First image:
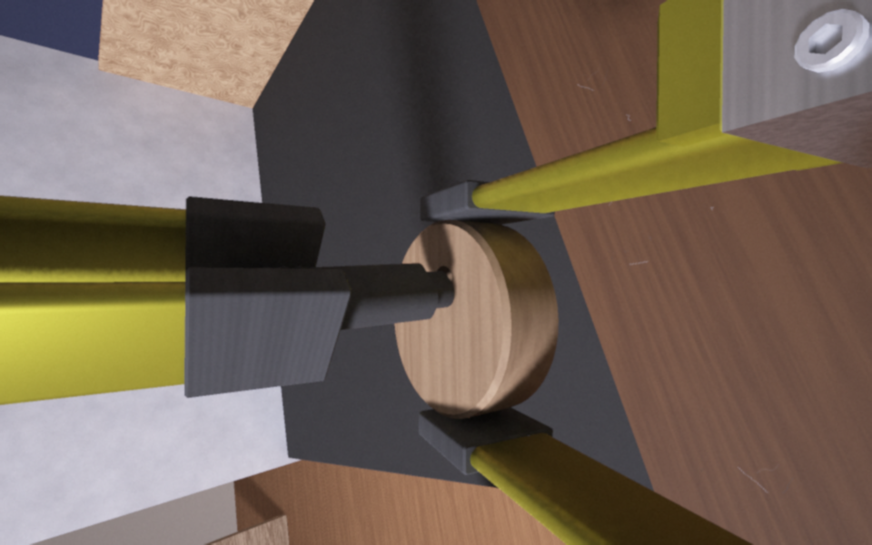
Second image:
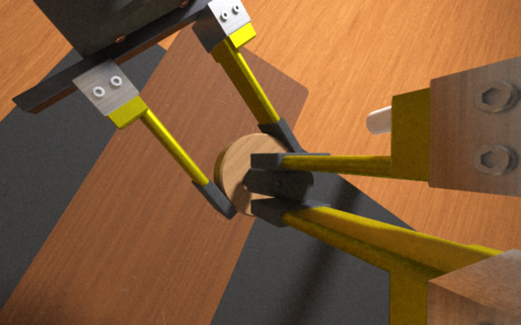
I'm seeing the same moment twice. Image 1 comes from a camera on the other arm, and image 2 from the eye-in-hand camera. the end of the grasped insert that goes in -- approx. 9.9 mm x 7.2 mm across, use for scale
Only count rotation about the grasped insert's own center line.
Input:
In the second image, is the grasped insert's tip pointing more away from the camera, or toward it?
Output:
Away

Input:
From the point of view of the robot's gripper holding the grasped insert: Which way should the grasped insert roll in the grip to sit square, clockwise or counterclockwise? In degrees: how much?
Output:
Counterclockwise, 2°

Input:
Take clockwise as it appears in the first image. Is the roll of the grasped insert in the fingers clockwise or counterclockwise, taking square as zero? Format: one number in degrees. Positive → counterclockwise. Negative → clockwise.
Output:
-2
